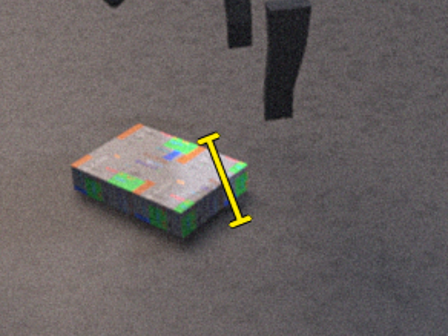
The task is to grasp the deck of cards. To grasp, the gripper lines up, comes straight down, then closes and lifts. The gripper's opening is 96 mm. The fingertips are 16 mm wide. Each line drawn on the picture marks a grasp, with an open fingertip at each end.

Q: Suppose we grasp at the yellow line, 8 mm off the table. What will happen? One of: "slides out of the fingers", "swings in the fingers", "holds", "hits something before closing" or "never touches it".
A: slides out of the fingers
